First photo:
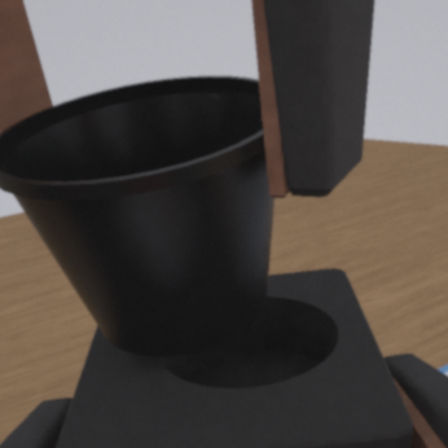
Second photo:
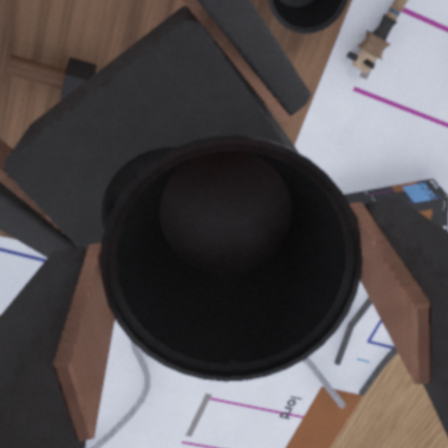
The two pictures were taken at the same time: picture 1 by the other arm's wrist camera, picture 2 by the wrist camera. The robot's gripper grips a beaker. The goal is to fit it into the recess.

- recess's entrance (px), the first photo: (247,337)
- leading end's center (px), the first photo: (183,304)
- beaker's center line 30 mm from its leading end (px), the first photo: (140,133)
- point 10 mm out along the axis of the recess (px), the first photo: (241,286)
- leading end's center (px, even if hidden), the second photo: (226,212)
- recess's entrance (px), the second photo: (175,216)
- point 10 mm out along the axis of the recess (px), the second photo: (175,236)
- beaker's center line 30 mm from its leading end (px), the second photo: (232,264)
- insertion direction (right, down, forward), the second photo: [-0.10, -0.46, 0.88]
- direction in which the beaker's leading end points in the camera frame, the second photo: [-0.08, -0.35, 0.93]
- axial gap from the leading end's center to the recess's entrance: 6.0 mm
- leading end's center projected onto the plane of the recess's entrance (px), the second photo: (224,201)
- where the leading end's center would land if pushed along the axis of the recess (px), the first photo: (188,333)

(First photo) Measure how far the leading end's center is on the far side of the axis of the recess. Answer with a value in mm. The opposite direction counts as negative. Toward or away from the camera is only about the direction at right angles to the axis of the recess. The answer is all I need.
+4.3

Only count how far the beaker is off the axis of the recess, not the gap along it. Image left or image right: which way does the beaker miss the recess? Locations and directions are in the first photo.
Image left

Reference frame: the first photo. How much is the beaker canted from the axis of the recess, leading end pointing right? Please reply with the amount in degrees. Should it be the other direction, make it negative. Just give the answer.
+3

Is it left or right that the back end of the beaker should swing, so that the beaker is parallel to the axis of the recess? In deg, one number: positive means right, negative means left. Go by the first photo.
+3

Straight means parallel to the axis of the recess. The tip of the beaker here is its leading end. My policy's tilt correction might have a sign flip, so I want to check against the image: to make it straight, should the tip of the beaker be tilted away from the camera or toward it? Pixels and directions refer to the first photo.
The tip should be tilted toward the camera.
